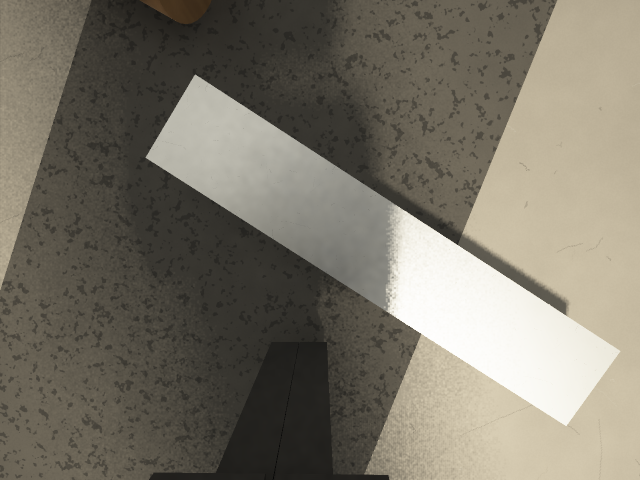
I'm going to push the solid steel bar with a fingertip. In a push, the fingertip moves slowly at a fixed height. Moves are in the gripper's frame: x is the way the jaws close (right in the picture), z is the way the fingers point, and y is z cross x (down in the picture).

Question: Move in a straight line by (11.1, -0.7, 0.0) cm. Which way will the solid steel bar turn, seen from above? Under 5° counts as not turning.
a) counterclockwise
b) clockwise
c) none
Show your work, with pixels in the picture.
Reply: The push goes from (299, 363) to (537, 351).
In the picture, it goes mostly right.
The center of mass is at (380, 252).
The push's line passes below the center of mass.
Pushing right, below the center of mass, turns it counterclockwise.
Answer: a

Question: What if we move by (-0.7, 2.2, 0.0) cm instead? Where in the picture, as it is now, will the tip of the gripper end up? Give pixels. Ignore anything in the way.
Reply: (285, 409)

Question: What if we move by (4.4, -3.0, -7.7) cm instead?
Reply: (507, 419)

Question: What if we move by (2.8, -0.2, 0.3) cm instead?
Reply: (357, 358)
